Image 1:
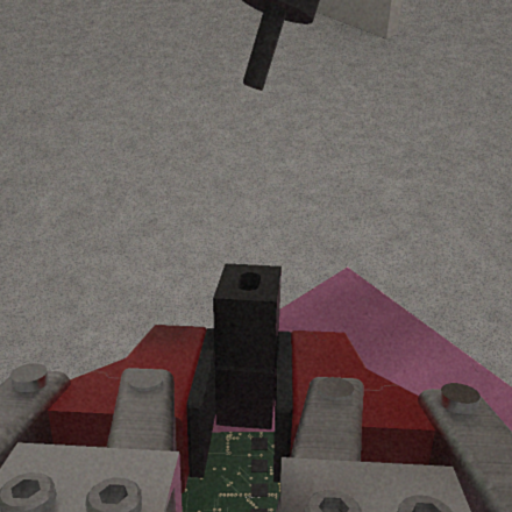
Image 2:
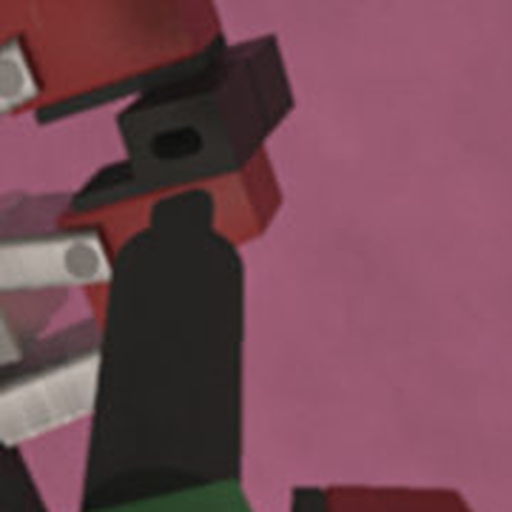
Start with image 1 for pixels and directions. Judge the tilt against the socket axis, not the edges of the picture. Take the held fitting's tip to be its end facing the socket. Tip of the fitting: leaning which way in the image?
Left

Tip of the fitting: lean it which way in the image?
Right

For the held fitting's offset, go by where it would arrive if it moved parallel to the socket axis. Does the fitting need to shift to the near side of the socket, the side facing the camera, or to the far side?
near

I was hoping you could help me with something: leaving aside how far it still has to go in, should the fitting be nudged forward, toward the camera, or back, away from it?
forward

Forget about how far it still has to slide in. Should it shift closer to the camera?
Yes

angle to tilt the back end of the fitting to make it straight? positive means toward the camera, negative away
+11°
